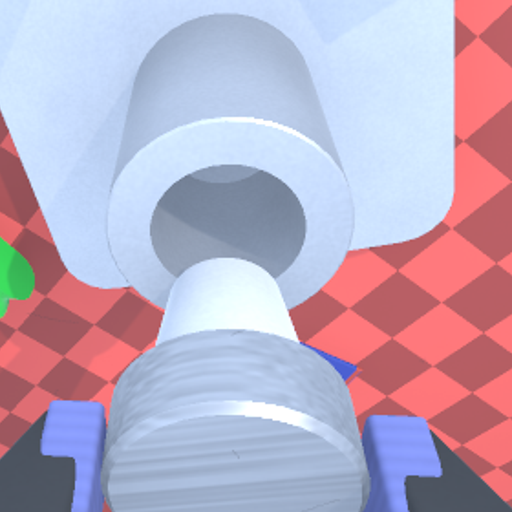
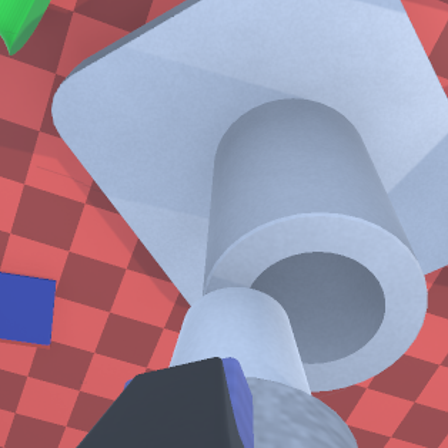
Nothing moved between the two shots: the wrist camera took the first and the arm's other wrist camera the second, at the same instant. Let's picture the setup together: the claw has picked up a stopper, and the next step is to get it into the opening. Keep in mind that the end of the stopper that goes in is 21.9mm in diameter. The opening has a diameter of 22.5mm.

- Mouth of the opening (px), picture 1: (227, 232)
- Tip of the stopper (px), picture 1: (224, 302)
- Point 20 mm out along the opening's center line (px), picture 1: (231, 324)
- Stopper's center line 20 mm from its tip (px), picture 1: (228, 398)
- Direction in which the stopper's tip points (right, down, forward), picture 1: [0.09, -0.59, 0.80]
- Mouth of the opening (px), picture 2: (314, 310)
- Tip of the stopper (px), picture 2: (236, 330)
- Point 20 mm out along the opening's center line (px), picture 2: (333, 423)
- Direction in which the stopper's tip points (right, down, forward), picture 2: [0.00, -0.37, 0.93]
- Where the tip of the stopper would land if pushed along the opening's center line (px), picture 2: (236, 329)
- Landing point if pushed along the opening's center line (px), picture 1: (224, 301)
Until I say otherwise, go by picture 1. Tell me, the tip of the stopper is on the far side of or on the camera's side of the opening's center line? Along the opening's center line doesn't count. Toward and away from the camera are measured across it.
Far side
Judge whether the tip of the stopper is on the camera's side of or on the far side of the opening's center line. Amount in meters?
0.0130 m to the far side
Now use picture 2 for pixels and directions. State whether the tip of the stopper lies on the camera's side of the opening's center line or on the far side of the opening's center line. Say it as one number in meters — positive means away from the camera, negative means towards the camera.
0.0029
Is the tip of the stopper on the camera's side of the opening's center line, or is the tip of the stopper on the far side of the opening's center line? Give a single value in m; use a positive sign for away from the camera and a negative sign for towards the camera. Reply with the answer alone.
0.0029
